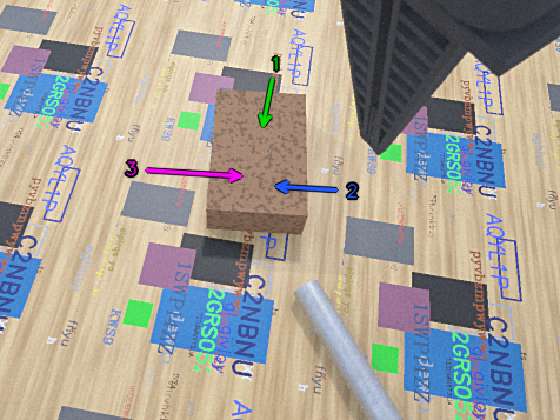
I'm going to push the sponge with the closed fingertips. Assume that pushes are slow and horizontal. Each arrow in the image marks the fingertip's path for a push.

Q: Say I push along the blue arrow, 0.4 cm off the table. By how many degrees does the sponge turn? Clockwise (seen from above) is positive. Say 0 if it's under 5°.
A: 15
